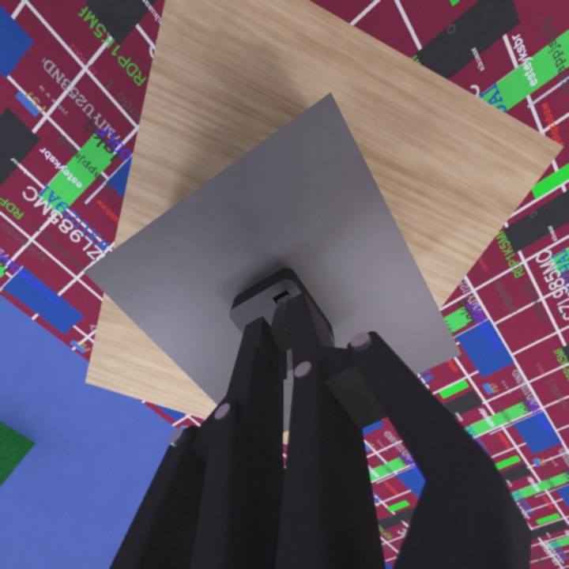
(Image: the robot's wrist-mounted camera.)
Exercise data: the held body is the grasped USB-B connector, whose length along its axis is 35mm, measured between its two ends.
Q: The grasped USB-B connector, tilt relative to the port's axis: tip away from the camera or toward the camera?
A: Away
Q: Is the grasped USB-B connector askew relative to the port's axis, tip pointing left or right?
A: Right
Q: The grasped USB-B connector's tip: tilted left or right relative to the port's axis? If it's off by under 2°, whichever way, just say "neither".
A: Right
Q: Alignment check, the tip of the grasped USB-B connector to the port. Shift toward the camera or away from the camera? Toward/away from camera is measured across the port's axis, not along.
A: Away
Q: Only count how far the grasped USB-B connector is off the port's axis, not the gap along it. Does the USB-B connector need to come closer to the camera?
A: No.
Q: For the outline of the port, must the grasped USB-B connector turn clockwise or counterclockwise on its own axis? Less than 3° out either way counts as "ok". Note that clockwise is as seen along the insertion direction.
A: ok
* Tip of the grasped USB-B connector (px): [289, 303]
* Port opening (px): [283, 299]
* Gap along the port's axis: 8.4 mm
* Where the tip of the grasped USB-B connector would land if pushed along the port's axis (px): [289, 294]
